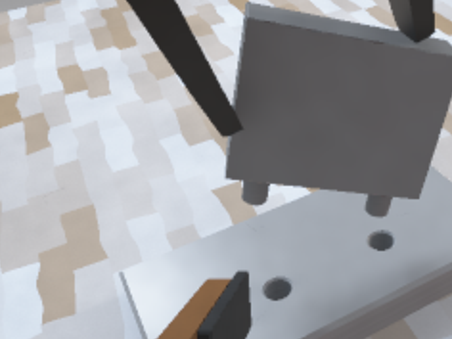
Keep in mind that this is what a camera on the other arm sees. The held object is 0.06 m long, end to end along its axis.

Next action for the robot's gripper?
Tilt the held object's top 18.9° left and 6.2° toward the camera, pivoting on its leading end. Turn it 20.2° counterclockwise, as seen from its top. Shift the held object 1.7 mm right and 4.2 mm toward the camera. Then push it straight in.

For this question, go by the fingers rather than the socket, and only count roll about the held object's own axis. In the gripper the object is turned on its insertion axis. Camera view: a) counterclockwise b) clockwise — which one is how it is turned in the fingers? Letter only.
b

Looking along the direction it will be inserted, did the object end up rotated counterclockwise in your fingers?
No
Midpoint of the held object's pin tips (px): (316, 205)
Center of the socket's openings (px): (331, 263)
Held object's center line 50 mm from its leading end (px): (349, 62)
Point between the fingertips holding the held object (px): (324, 77)
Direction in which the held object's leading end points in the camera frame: [-0.24, 0.84, 0.48]
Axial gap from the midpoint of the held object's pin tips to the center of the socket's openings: 23.3 mm
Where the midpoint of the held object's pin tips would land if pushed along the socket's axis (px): (325, 256)
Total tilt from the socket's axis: 19.9°
